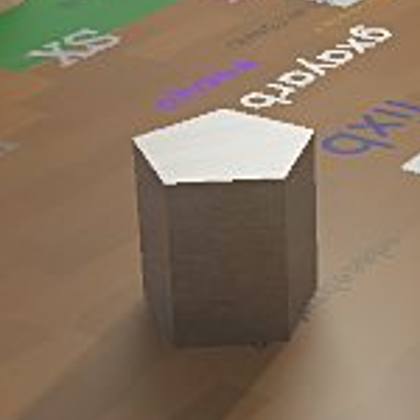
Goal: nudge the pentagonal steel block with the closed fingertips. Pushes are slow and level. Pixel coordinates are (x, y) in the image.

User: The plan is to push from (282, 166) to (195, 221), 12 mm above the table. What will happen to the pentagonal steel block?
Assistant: It slides, and turns counterclockwise by about 15° (seen from above).
